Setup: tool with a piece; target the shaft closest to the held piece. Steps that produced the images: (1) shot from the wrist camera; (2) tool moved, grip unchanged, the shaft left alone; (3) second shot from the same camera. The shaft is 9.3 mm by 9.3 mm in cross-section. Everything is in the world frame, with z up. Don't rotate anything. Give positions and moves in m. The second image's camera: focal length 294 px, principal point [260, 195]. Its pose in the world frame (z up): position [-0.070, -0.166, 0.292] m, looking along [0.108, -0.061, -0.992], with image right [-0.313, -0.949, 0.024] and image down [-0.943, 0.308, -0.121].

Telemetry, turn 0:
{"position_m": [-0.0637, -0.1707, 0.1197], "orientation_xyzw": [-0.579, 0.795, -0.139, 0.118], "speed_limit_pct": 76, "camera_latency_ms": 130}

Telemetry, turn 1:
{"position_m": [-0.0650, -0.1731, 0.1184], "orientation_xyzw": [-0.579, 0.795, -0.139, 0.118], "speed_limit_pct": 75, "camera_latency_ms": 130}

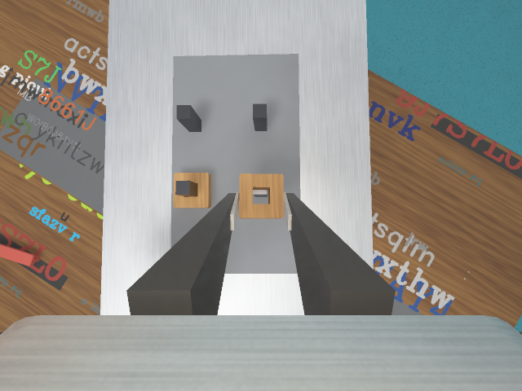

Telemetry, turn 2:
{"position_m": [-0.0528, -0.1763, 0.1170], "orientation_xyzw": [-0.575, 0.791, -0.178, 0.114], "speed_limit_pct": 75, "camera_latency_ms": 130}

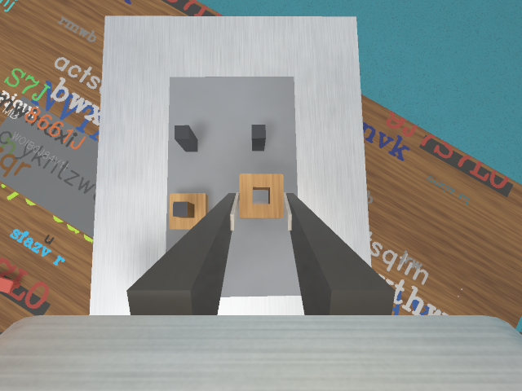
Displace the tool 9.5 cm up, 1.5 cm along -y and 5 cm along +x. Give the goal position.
[-0.0028, -0.1913, 0.2120]

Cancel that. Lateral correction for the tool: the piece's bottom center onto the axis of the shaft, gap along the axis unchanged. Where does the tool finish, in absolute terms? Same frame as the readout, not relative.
[-0.0577, -0.1746, 0.1170]
